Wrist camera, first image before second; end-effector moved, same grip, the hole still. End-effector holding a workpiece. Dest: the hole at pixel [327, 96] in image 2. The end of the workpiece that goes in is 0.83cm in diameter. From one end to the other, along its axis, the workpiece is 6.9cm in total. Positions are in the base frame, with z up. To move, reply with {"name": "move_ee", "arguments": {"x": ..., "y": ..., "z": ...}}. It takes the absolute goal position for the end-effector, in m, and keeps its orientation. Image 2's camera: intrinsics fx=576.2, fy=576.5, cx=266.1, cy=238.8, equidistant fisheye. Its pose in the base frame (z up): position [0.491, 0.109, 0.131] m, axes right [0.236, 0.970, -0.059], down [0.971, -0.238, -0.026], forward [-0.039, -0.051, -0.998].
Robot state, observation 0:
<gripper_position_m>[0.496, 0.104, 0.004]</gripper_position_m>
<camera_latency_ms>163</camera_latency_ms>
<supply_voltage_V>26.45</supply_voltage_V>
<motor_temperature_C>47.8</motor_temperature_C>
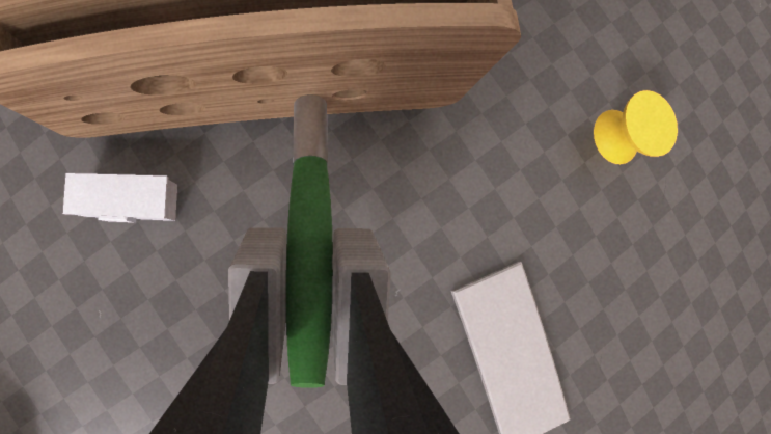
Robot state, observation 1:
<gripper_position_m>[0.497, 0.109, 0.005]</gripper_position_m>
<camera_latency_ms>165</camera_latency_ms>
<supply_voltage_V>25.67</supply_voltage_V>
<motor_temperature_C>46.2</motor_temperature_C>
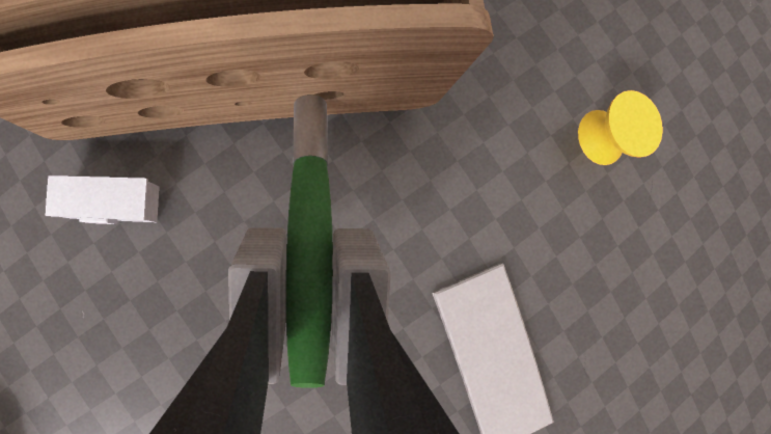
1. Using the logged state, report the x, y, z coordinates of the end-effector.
[0.497, 0.109, 0.005]
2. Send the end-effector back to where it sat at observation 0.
{"name": "move_ee", "arguments": {"x": 0.496, "y": 0.104, "z": 0.004}}
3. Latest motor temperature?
46.2 C
